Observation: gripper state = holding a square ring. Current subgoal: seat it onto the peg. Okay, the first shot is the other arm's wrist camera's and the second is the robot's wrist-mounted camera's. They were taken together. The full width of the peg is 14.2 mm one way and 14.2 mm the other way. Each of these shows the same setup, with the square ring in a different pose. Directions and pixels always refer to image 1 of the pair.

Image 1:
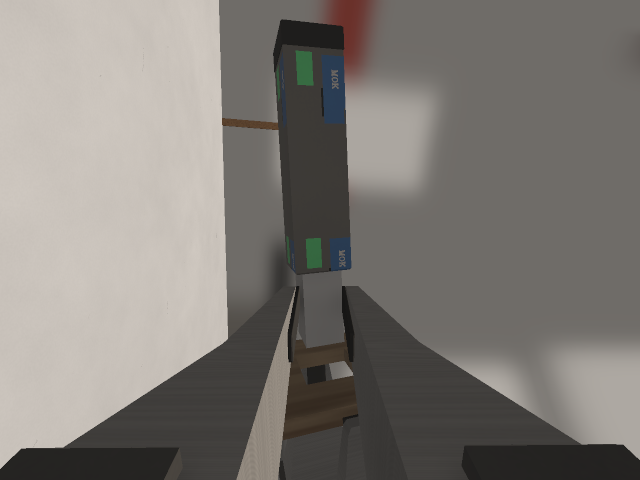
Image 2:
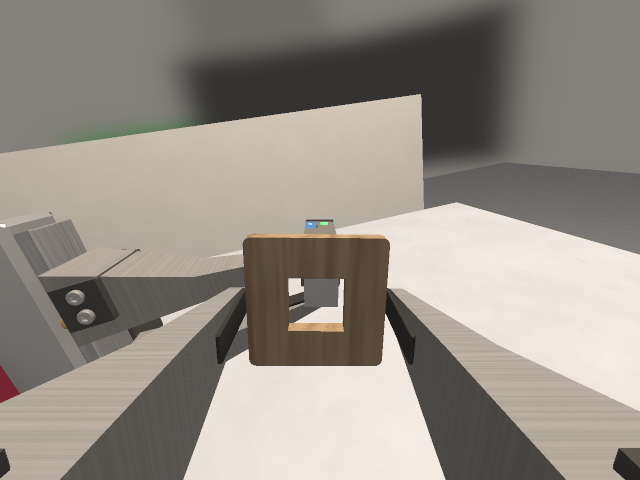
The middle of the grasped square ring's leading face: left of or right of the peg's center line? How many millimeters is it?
2.1 mm right

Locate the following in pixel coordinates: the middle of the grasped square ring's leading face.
[327, 364]

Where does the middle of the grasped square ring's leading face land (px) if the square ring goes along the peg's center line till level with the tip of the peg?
[326, 338]

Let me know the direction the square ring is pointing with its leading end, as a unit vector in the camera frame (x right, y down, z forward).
[-0.05, -0.99, -0.11]

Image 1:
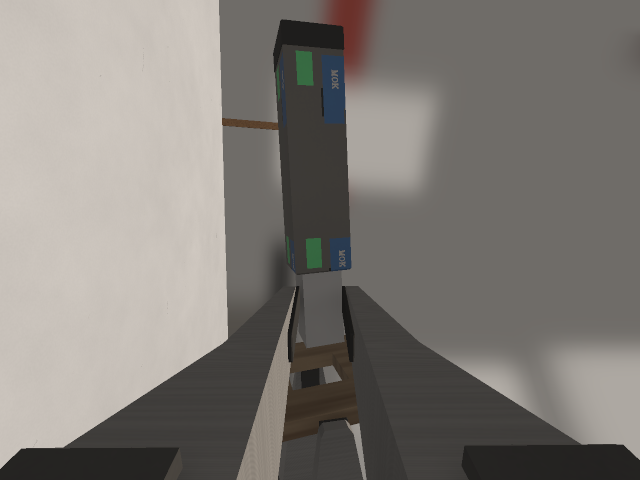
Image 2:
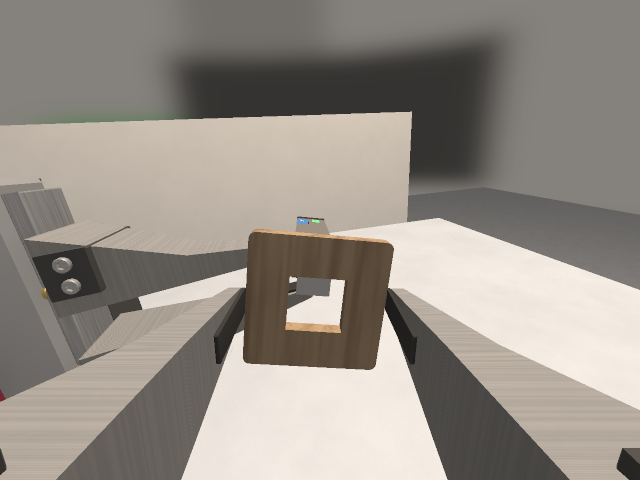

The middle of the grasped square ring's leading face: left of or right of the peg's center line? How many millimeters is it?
2.9 mm left

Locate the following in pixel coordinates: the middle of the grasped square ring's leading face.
[314, 369]

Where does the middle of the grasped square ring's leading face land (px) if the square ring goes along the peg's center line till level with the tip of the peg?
[313, 337]

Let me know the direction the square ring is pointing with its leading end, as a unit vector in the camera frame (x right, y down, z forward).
[-0.05, -0.99, -0.11]

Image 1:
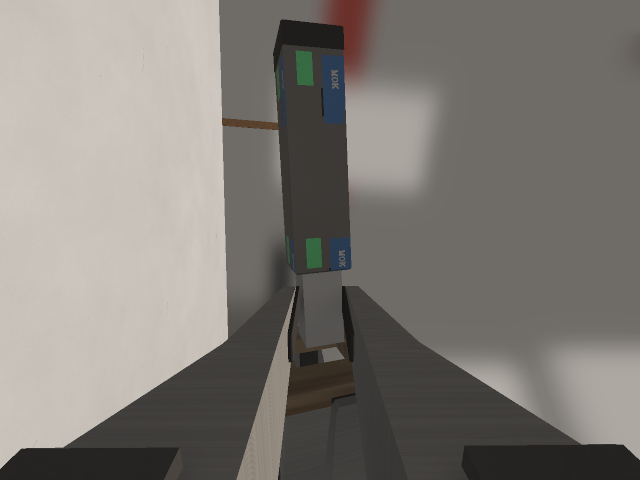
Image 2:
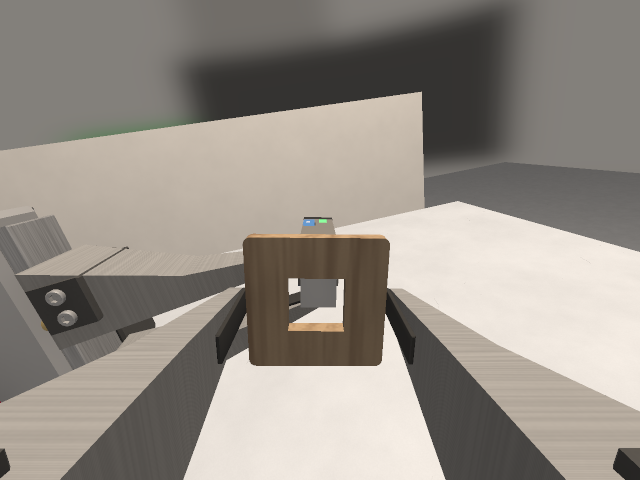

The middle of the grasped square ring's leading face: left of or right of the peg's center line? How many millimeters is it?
1.0 mm left

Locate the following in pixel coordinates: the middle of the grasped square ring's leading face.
[318, 348]

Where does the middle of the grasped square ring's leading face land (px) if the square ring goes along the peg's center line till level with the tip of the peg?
[317, 338]

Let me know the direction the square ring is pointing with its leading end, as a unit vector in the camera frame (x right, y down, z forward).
[-0.05, -0.99, -0.11]
